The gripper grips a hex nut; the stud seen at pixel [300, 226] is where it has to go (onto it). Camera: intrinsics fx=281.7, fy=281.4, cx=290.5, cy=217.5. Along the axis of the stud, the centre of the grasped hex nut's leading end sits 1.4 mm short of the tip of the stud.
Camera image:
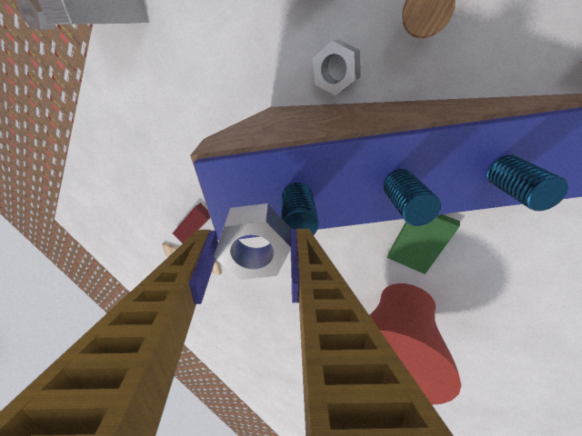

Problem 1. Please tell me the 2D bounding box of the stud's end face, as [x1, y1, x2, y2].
[283, 211, 317, 240]
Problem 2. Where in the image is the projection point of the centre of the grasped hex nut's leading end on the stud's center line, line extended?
(300, 228)
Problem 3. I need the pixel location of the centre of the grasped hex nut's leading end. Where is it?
(255, 232)
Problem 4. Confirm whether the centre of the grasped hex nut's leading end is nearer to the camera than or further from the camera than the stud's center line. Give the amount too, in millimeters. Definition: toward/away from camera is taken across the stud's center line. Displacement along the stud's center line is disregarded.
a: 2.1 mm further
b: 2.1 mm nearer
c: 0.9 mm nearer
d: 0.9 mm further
a
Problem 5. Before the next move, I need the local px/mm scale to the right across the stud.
2.4
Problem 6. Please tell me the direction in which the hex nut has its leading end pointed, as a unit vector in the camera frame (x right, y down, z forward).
[-0.02, -0.52, 0.85]
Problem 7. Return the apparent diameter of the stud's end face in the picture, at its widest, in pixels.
35
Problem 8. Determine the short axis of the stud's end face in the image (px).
29
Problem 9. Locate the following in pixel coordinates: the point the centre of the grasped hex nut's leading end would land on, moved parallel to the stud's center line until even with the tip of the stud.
(255, 230)
